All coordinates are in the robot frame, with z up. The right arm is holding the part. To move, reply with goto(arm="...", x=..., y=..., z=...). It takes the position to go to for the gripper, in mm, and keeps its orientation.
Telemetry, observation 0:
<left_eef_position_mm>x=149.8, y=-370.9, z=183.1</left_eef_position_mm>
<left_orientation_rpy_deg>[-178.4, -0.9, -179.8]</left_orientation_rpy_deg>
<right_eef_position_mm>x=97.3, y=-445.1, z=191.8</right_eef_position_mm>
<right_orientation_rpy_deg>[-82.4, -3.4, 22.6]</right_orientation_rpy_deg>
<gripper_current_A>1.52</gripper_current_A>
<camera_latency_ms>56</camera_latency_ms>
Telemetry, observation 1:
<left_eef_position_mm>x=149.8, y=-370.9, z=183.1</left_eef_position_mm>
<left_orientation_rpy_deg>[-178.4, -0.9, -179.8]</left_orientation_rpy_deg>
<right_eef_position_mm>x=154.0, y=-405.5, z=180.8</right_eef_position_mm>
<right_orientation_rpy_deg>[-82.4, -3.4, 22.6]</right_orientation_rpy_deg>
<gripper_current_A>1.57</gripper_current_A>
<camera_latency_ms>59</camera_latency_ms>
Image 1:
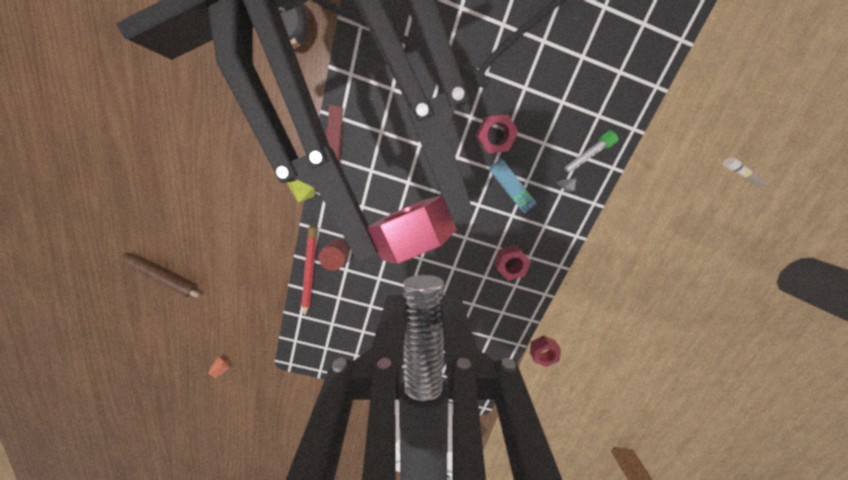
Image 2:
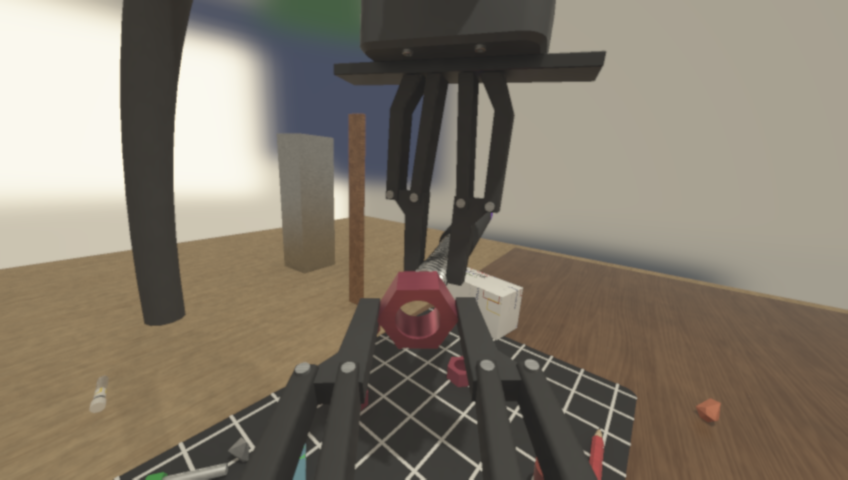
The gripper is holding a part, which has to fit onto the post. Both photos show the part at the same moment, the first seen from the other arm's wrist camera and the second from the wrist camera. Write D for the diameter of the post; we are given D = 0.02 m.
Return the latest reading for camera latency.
59 ms
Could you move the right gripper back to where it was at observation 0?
goto(arm="right", x=97.3, y=-445.1, z=191.8)
